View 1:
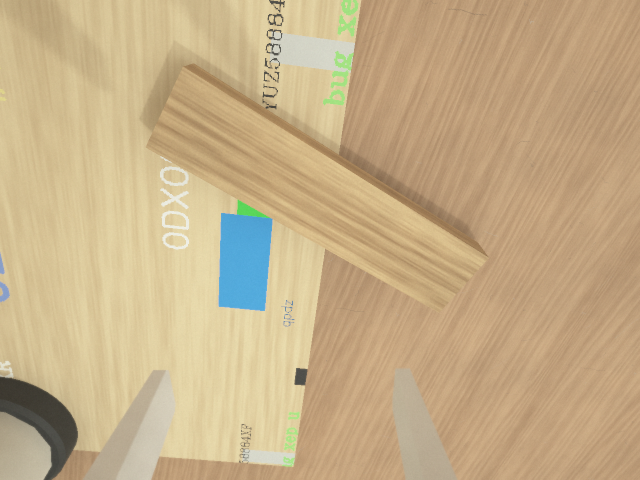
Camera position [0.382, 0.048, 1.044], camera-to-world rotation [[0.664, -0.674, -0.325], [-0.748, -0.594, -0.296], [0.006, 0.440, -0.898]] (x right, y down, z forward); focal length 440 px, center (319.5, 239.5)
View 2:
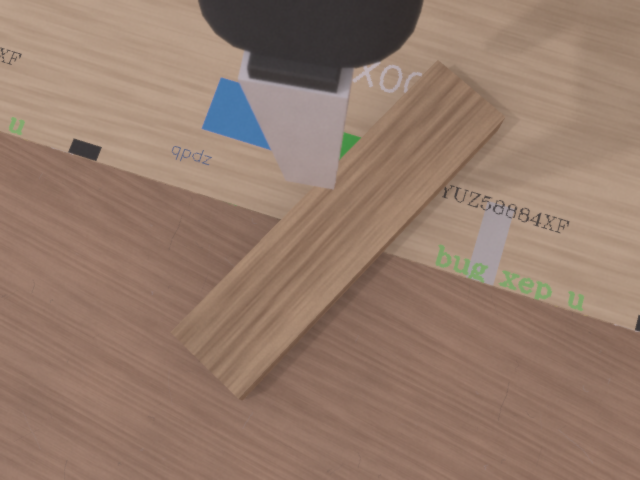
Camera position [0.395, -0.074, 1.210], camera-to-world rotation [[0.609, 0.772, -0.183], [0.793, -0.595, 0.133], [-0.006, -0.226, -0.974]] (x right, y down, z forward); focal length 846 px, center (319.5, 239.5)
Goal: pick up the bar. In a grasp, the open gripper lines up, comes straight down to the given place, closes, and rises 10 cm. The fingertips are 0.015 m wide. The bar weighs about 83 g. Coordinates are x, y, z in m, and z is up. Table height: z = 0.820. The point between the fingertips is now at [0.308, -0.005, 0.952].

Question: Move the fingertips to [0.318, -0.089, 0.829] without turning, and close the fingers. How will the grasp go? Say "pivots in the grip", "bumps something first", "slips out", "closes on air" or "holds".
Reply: slips out
